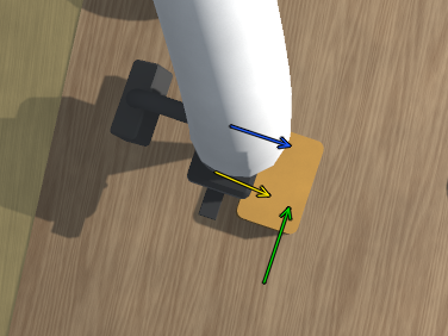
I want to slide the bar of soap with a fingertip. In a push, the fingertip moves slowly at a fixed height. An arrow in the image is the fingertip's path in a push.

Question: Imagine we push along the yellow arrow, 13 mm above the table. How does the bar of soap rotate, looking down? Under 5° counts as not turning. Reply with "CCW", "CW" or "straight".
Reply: CCW
